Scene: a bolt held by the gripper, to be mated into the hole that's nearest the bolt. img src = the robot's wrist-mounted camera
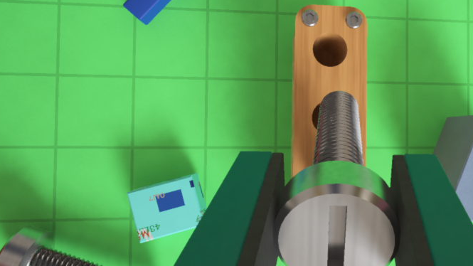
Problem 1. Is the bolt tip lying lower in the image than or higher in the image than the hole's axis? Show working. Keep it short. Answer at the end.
Tip at (338,107), hole at (329,117)
Gap along the axis ≈ 32.4 mm
Pushed straight in, it lands at (327,112)
Its miss has a component of 5.3 px up in the image
Scale that way ≈ 2.61 px/mm
Offset = 5.3 / 2.61 = 2.0 mm
Answer: Higher

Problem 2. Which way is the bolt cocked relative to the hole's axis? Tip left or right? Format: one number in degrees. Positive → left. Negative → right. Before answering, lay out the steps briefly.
Tip at (338,107)
50 mm back along its center line: (337,203)
If it were straight, that would be at (373,93)
The difference has a component of 31.6 px left
At about 5.06 px/mm, that's 31.6 / 5.06 = 6.2 mm
Its tail end leans asin(6.2 / 50) = 7° that way, so its tip points right
Answer: -7

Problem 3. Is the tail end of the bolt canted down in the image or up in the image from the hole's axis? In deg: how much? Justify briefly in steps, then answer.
Tip at (338,107)
50 mm back along its center line: (337,203)
If it were straight, that would be at (373,93)
The difference has a component of 111.6 px down in the image
At about 5.14 px/mm, that's 111.6 / 5.14 = 21.7 mm
Its tail end leans asin(21.7 / 50) = 26° that way, so its tip points up in the image
Answer: Down, 26°
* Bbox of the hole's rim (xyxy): [311, 100, 346, 135]
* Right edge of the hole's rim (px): (346,117)
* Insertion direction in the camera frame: [-0.14, 0.02, 0.99]
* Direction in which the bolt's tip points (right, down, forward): [0.00, -0.41, 0.91]
